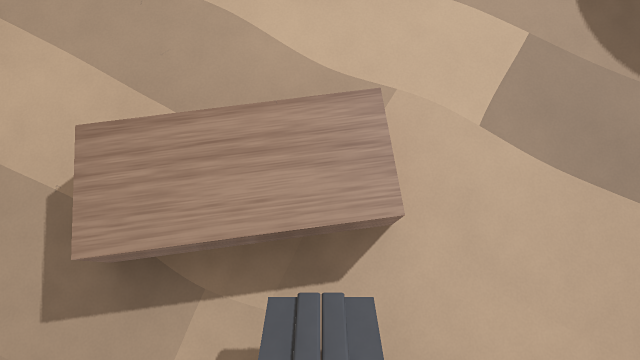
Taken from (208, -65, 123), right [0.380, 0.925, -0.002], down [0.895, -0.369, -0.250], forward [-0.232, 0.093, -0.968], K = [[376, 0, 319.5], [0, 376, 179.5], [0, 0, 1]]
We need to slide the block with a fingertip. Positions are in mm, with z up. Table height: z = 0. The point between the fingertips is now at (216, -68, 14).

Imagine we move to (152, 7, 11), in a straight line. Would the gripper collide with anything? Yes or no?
Yes
